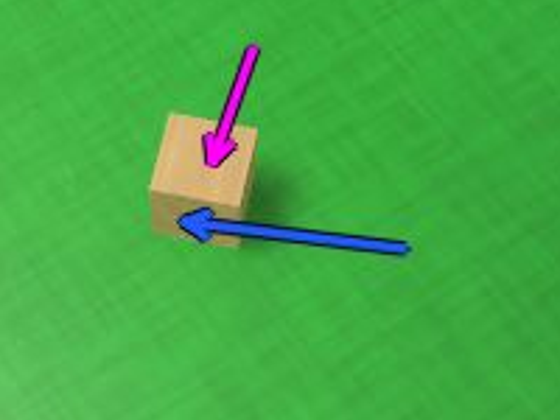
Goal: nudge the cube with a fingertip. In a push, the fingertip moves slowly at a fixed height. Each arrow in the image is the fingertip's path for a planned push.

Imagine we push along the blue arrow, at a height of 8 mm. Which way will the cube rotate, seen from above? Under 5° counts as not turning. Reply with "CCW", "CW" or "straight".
CW
